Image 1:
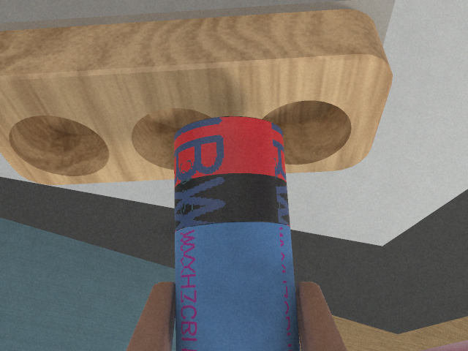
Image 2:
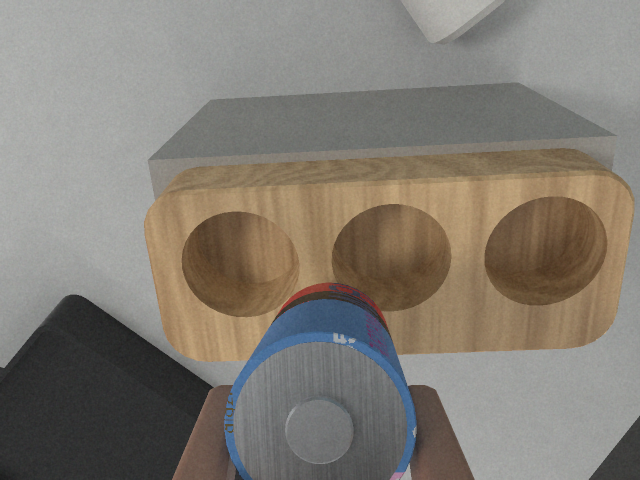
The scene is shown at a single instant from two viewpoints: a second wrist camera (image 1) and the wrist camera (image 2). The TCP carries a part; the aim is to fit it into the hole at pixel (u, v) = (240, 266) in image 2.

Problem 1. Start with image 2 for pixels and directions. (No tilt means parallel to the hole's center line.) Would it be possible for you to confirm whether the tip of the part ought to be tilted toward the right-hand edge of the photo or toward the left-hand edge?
It ought to be tilted toward the left-hand edge.

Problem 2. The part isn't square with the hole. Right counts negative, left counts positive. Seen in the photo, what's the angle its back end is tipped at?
5°

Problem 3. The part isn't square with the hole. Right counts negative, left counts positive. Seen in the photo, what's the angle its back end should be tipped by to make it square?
-5°

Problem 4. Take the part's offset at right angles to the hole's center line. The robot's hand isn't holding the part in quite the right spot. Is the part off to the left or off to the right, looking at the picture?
It's off to the right.

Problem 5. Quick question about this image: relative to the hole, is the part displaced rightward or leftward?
It's displaced rightward.

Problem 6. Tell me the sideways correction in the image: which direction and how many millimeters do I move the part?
Left, 22.4 mm

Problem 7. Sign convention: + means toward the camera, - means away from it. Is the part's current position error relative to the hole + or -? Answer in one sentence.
The error is -.

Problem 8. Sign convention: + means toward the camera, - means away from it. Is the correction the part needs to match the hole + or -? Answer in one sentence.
The correction is +.

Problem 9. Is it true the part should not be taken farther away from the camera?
Yes

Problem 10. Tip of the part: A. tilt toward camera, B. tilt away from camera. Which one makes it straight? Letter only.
A

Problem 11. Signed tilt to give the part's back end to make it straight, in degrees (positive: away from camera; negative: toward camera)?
+20°

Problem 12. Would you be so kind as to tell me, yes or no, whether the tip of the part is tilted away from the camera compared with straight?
Yes
